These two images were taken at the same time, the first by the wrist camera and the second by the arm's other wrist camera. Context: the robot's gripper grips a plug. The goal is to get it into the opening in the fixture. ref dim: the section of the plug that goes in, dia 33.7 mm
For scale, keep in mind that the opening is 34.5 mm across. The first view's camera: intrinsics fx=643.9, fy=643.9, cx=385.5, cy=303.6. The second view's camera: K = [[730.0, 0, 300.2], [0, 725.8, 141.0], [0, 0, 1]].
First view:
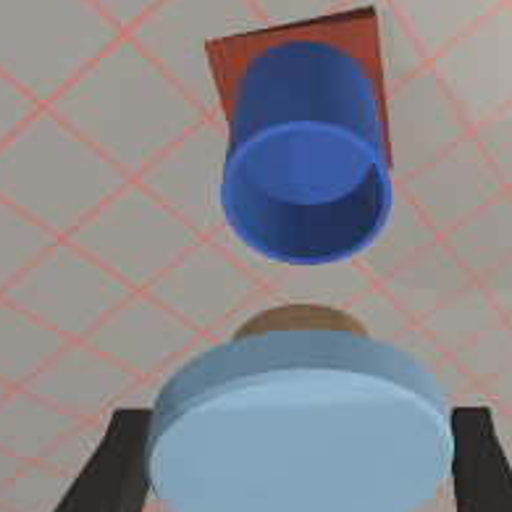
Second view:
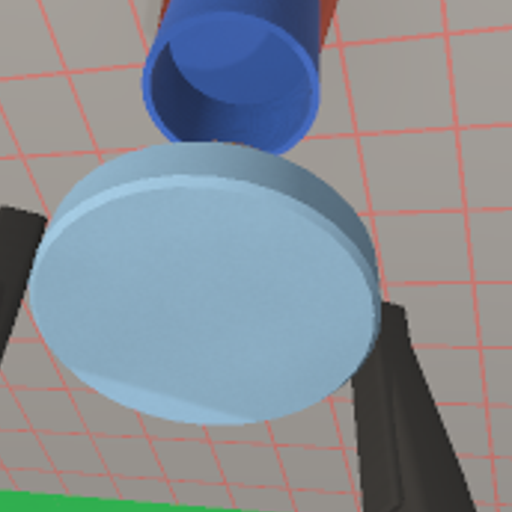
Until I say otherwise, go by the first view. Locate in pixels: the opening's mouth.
[307, 199]

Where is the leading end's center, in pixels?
[302, 355]

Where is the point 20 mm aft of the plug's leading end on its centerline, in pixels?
[303, 449]

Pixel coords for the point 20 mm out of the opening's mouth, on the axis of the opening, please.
[308, 255]

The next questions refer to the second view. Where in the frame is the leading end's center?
[224, 207]

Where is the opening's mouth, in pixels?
[231, 94]

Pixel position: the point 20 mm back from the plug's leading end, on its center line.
[209, 297]

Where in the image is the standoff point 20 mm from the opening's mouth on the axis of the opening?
[220, 147]

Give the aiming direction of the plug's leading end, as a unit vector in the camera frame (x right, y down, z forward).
[0.02, -0.55, 0.83]

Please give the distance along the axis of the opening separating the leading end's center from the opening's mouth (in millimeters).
42.5 mm

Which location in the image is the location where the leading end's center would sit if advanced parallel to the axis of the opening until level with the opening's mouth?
[246, 78]

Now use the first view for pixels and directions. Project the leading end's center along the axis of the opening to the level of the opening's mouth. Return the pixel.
[301, 218]

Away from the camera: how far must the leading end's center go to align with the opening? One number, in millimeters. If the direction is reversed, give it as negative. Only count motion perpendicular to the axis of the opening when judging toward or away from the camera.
-5.1

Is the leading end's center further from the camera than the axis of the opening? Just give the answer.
yes

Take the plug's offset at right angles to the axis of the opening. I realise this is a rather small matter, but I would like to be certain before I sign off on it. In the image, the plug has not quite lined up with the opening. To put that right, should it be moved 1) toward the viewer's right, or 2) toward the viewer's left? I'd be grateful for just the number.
1

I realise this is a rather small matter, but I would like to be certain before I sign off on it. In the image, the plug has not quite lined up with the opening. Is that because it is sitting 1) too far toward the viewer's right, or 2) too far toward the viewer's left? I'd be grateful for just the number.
2
